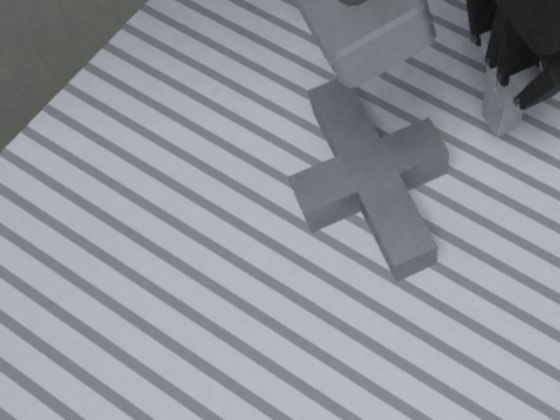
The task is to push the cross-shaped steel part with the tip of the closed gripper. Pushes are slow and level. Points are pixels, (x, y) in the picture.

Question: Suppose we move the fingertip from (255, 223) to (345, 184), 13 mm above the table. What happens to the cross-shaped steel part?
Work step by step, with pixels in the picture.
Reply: In the picture, it goes mostly right.
The center of mass is at (370, 175).
The push's line passes through the center of mass.
Pushing right, through the center of mass, slides it with almost no turn.
Answer: It slides along with almost no turn.
